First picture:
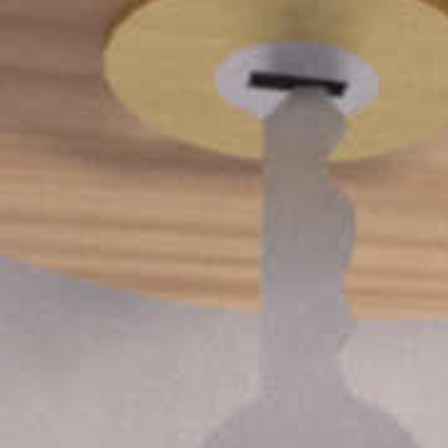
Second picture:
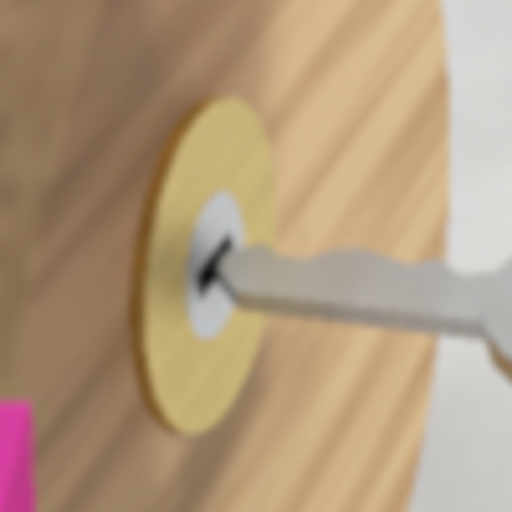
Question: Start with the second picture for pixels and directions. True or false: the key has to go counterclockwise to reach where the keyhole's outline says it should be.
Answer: False.

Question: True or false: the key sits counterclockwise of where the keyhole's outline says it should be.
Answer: True.

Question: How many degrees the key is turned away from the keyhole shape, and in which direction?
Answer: 10° counterclockwise

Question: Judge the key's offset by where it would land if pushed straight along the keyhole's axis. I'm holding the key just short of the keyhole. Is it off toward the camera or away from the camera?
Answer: It's off away from the camera.
